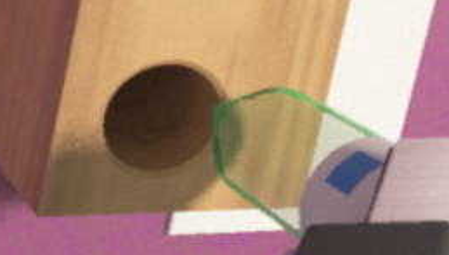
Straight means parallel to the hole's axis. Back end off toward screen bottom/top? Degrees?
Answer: Toward screen top, 3°
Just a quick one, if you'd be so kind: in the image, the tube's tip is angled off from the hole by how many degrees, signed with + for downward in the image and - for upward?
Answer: +3°
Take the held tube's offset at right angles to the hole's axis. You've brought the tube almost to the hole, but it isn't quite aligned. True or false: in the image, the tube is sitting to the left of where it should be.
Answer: False
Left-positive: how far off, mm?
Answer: -13.2 mm
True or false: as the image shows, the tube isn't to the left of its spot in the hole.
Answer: True
